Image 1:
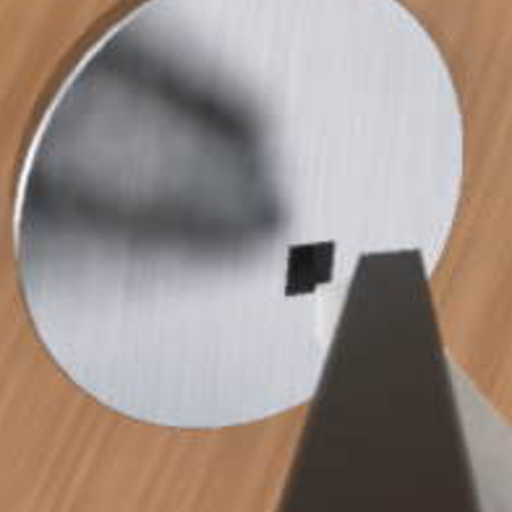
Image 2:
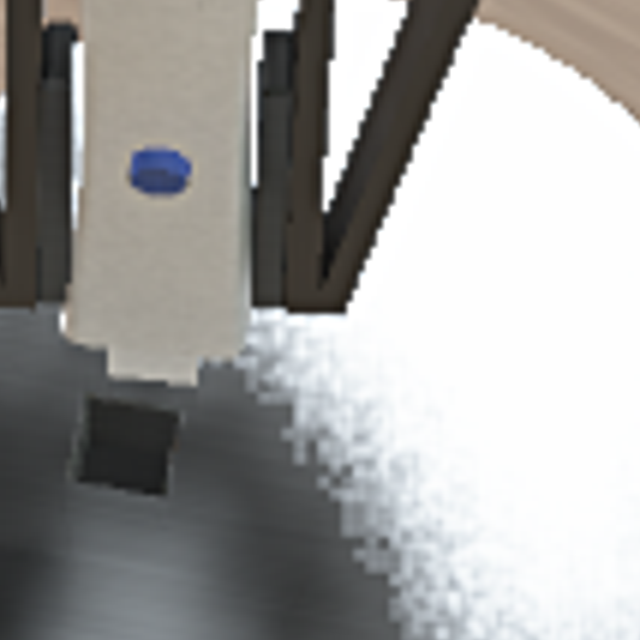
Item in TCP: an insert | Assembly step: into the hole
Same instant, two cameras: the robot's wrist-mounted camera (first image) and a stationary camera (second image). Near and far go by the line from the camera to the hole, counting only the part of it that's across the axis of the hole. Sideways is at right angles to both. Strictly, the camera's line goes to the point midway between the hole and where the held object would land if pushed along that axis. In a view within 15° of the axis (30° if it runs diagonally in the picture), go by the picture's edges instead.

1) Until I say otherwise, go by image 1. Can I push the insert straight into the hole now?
No. Roll the insert 4 deg clockwise, as seen from its rear end. Move the insert 1.8 mm farther from the camera. Then slide it straight in.

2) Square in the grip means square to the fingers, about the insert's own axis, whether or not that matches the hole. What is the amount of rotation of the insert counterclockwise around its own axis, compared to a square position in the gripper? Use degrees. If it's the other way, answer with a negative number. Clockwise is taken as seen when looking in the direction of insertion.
-5
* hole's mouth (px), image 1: (310, 268)
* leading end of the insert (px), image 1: (337, 303)
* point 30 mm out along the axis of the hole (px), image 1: (431, 421)
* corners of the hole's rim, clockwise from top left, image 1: (290, 247), (334, 241), (330, 288), (286, 295)
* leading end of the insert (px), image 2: (156, 341)
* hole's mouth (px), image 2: (124, 445)
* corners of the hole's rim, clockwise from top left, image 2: (88, 395), (179, 412), (162, 495), (69, 478)
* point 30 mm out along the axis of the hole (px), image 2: (134, 187)
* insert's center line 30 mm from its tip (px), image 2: (169, 64)
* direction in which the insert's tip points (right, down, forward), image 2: [0.06, 0.45, 0.89]
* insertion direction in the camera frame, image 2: [0.06, 0.45, 0.89]
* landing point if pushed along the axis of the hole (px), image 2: (152, 429)
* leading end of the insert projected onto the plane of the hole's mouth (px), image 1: (301, 257)
